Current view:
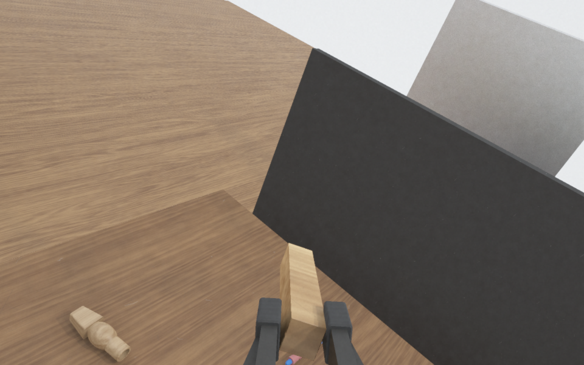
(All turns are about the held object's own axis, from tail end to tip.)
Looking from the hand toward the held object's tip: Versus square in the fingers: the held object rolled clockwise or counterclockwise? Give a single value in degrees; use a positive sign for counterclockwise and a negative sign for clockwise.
-16
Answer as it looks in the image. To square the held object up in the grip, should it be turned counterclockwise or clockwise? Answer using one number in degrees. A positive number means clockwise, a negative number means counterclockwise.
-16
